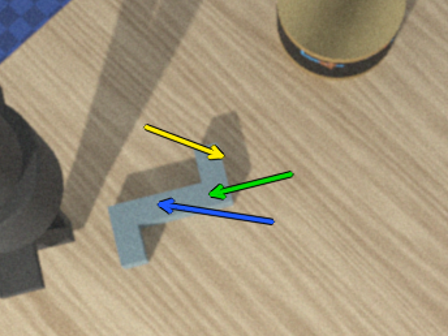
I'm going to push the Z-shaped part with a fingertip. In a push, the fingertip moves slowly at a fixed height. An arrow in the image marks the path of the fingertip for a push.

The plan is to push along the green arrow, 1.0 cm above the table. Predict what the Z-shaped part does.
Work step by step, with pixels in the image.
The push goes from (290, 174) to (212, 194).
In the image, it goes mostly left.
The center of mass is at (171, 206).
The push's line passes through the center of mass.
Pushing left, through the center of mass, slides it with almost no turn.
Answer: It slides along with almost no turn.
